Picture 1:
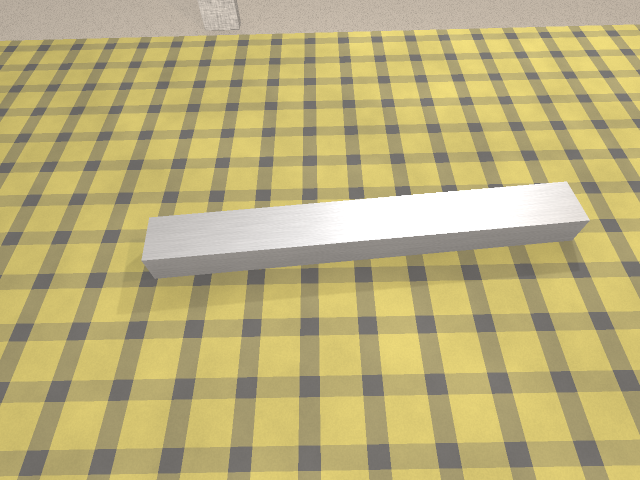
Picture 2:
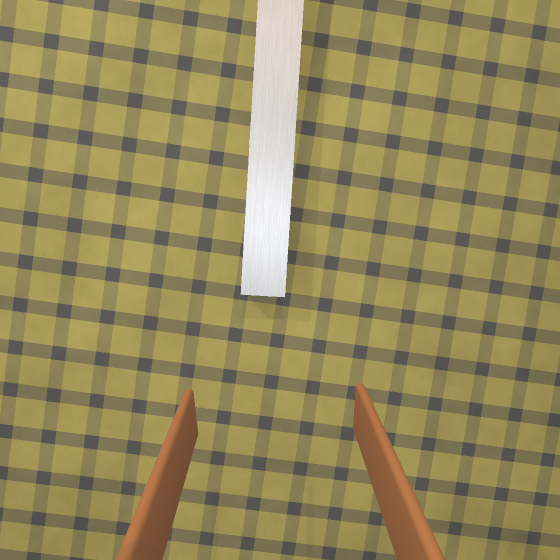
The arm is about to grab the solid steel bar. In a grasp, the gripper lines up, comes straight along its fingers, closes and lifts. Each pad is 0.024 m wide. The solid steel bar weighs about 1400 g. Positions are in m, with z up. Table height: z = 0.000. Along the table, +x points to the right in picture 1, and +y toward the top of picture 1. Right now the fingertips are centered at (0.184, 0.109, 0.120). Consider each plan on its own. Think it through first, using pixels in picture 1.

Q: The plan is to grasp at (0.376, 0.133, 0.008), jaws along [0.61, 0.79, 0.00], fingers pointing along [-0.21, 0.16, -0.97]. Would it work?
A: Open fingertips: (371, 270) and (424, 202)
Their height above the table: 0.008 m
Way in: a finger hits the solid steel bar at (451, 199).
Answer: No.

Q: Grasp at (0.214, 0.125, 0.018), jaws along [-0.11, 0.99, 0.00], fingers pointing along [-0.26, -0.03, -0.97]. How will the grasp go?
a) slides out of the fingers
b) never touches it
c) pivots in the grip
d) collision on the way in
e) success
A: Open fingertips: (144, 198) and (129, 286)
Their height above the table: 0.018 m
Way in: clear.
The fingers overlap it by 0.007 m from their tips.
Width at the pads: 0.031 m
Once gripped, the pads press on it head-on.
Weight: about 1400 g
Center of mass: (364, 229)
That's more twist than the pads can resist.
Answer: c
